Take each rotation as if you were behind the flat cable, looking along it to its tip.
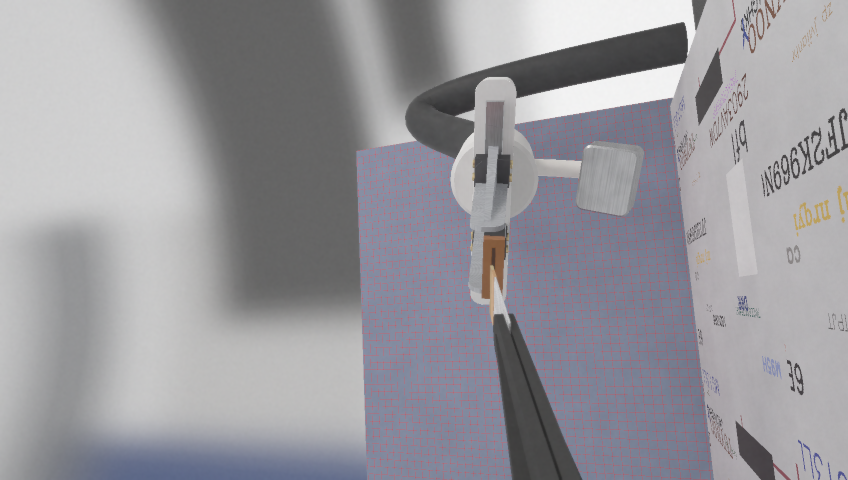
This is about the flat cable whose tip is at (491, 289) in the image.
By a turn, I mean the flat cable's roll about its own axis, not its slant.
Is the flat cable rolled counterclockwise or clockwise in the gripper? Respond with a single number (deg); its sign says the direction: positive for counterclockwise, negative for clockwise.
0
